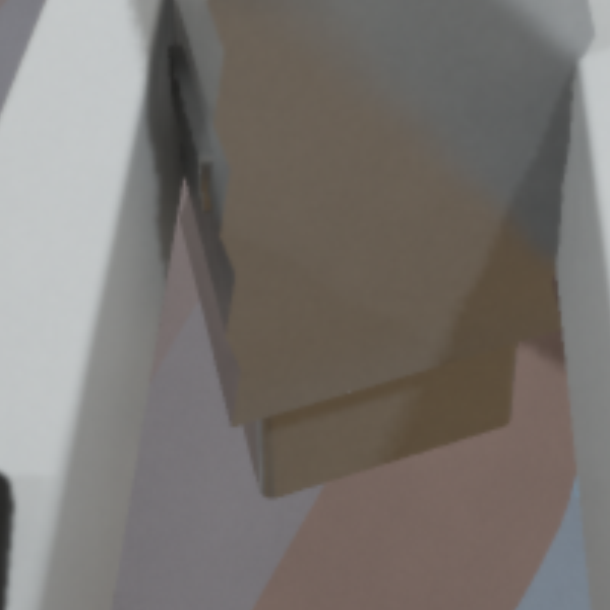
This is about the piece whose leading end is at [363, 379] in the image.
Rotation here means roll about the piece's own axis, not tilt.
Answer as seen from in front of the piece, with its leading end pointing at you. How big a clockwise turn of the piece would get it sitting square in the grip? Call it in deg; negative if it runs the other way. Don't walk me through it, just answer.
-19

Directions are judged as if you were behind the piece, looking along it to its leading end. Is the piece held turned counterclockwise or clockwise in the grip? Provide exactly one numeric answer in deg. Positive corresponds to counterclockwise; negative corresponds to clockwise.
19

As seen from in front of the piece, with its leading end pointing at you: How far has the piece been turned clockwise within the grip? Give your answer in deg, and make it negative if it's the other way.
19

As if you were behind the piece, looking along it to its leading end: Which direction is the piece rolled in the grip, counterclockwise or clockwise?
Counterclockwise
